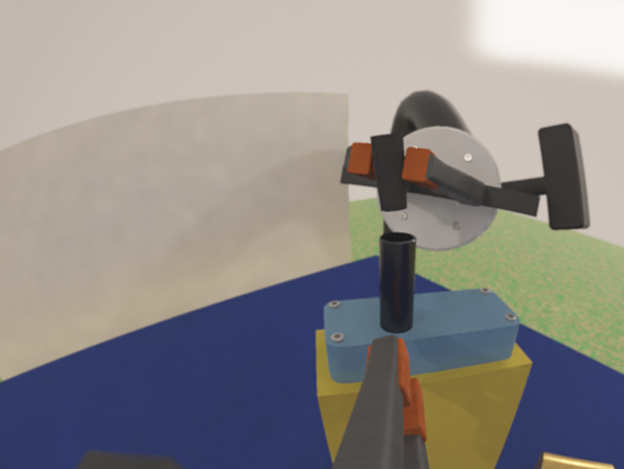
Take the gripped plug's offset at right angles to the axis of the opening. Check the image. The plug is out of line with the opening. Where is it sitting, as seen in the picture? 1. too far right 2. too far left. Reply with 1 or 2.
2

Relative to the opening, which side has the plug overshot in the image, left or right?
Left

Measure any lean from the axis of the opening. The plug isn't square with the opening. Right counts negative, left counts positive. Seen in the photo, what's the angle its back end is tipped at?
6.7°
